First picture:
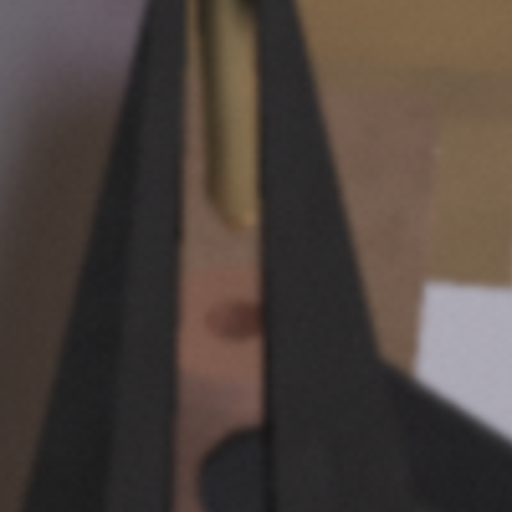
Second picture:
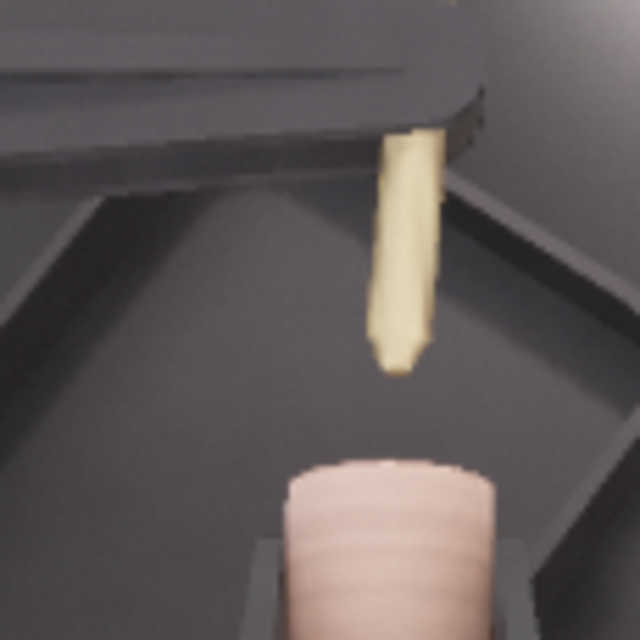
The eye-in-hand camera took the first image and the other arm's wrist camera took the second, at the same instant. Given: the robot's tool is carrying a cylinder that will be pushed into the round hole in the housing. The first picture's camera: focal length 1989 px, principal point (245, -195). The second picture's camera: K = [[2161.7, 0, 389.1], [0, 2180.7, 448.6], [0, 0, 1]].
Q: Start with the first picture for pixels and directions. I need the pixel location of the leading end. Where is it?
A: (237, 225)

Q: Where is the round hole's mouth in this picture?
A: (236, 320)

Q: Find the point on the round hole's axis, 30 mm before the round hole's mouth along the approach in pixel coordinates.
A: (238, 72)

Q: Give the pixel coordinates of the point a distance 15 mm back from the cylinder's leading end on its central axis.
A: (230, 95)

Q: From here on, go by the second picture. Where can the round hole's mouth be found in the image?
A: (390, 490)

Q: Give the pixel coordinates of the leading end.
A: (396, 371)

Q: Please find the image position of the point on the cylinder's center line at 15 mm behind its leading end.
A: (407, 226)

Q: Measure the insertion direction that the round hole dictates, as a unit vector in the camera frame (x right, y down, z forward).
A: [-0.01, 0.96, -0.29]

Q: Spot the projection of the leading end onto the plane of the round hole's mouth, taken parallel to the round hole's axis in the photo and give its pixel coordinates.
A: (395, 490)

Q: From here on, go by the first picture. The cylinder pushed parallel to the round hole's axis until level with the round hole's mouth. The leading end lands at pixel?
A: (236, 317)

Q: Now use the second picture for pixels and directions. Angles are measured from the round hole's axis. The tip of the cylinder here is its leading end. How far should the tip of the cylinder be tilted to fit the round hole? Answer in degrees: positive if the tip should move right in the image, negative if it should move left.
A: +4°

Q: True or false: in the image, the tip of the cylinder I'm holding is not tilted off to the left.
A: False

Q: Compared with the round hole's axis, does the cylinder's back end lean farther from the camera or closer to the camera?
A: Farther

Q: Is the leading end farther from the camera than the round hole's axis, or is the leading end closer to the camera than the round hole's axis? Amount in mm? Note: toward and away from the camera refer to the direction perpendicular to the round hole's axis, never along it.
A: 0.0 mm

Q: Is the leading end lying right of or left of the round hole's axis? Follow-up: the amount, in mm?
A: 0.4 mm right
